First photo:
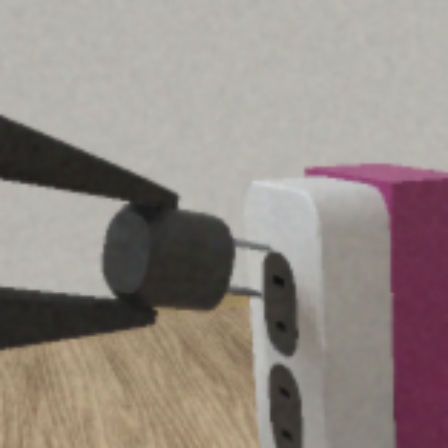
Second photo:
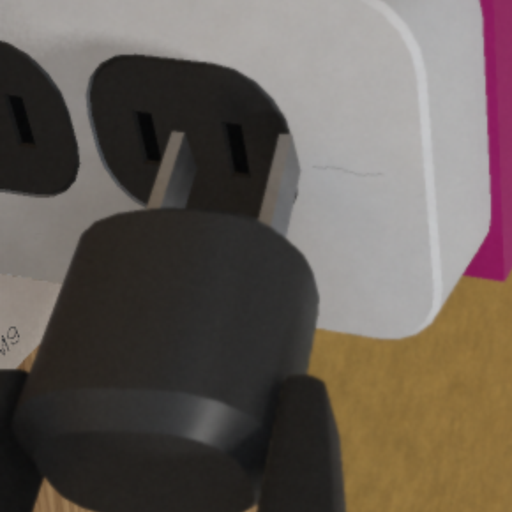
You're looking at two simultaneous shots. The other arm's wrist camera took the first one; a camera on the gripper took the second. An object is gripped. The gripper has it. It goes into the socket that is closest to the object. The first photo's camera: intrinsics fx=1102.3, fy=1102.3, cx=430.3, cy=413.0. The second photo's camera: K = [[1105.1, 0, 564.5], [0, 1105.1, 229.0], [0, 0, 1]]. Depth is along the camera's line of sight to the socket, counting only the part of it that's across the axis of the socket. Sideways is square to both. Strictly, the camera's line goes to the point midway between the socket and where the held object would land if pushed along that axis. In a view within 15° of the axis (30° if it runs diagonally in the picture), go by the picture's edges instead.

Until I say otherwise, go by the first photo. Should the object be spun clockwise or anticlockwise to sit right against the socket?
anticlockwise
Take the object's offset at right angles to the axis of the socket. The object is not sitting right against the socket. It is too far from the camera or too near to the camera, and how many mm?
Too far from the camera, by 1 mm.
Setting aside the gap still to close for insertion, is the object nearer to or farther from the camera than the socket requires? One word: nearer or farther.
farther
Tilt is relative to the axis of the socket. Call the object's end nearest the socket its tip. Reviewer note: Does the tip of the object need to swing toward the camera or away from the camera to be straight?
The tip needs to swing 22° toward the camera.
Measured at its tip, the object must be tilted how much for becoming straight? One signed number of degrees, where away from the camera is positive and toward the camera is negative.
-22°
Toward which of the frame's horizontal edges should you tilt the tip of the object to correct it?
Toward the top edge
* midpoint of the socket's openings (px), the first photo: [279, 304]
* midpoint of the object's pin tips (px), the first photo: [259, 270]
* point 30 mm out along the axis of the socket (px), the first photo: [174, 317]
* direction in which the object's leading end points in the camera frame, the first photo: [0.63, 0.00, 0.78]
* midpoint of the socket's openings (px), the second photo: [191, 144]
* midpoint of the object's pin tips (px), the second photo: [238, 149]
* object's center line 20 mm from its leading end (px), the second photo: [201, 281]
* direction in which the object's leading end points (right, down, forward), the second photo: [0.01, -0.77, 0.64]
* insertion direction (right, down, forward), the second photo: [0.27, -0.51, 0.82]
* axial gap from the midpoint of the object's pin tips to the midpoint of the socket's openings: 4 mm
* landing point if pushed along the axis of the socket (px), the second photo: [255, 134]
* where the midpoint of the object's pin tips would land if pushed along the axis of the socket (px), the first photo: [273, 268]
